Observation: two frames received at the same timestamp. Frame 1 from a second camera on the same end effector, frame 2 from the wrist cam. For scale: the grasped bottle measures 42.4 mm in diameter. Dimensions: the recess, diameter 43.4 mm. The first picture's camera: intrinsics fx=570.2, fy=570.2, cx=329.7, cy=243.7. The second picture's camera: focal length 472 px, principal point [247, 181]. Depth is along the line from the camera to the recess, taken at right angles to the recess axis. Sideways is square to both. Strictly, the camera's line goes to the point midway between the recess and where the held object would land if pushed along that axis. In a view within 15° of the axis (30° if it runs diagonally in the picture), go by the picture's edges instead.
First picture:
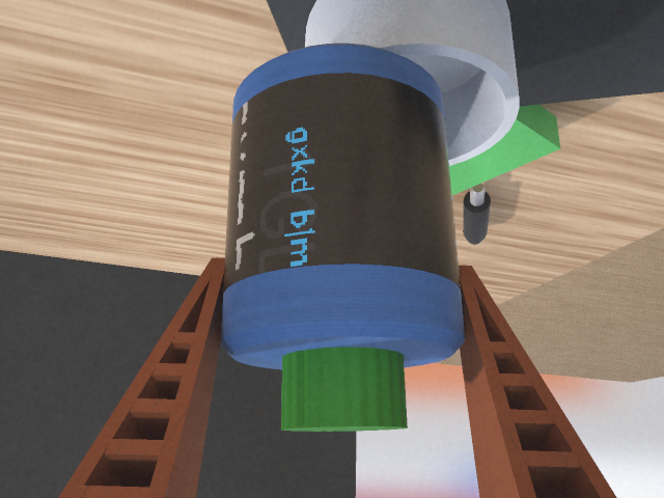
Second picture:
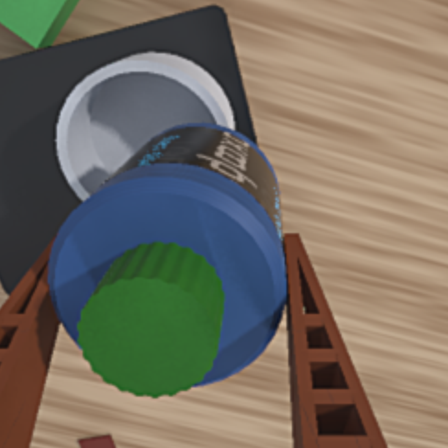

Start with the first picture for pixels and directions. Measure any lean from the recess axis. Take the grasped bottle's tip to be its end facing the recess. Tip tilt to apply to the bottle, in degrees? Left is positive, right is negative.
-2°
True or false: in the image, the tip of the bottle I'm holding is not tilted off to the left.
False
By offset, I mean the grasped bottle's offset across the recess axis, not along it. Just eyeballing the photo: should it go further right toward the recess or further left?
It should go further right.
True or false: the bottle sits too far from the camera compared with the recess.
False
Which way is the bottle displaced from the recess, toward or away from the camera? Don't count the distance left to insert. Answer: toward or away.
toward
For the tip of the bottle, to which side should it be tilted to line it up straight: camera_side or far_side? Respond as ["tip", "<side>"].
["tip", "far_side"]
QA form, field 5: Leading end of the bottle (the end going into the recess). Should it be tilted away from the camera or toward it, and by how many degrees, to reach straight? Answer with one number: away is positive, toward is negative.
3°
